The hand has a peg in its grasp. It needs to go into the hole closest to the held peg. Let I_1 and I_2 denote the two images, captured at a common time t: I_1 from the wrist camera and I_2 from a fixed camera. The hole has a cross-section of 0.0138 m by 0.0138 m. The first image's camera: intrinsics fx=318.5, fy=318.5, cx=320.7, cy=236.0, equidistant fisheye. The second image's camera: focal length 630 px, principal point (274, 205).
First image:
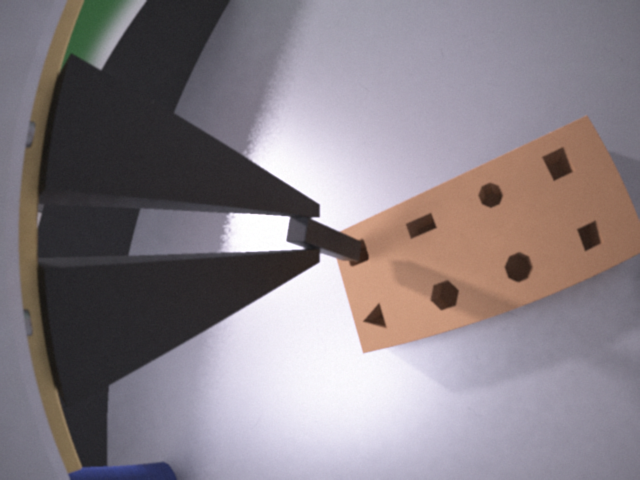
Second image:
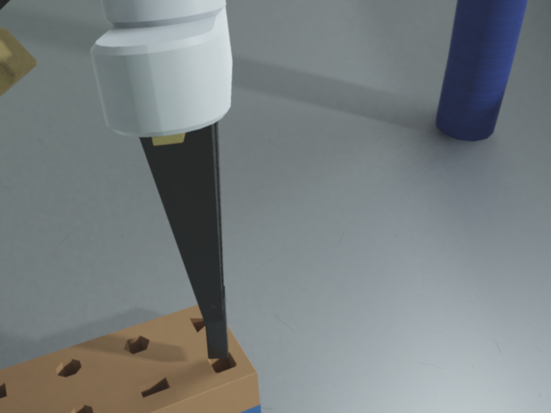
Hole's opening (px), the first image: (357, 253)
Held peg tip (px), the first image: (351, 250)
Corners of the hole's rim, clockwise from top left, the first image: (344, 246), (363, 238), (370, 259), (350, 267)
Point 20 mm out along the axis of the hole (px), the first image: (340, 250)
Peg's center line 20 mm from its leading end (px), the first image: (332, 243)
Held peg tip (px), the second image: (218, 351)
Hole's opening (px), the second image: (222, 362)
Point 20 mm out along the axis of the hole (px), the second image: (219, 337)
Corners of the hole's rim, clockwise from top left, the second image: (207, 358), (228, 351), (237, 365), (215, 373)
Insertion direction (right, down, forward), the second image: [0.05, 0.86, 0.51]
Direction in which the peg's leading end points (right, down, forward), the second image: [-0.01, 0.79, 0.61]
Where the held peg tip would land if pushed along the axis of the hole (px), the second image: (219, 363)
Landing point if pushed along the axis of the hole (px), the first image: (359, 252)
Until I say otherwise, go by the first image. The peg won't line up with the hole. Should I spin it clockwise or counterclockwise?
Spin it 21.9° counterclockwise.
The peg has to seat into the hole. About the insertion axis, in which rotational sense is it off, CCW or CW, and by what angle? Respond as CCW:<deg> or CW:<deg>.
CW:21.9
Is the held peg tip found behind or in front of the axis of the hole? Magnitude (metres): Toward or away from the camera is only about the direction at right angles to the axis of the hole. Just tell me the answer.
0.0015 m in front
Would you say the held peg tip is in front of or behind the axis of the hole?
In front
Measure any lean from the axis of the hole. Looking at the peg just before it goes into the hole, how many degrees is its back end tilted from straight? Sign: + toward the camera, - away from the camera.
-3.6°
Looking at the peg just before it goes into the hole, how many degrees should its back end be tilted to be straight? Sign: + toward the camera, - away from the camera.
+3.6°
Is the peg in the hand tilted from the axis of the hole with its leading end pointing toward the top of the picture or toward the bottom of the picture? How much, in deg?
7.0° down
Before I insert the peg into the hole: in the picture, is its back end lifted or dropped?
Lifted
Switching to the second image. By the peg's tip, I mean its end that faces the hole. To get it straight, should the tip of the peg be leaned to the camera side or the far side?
Lean it 7.6° to the camera side.
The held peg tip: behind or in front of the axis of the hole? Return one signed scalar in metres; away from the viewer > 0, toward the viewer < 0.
-0.0005
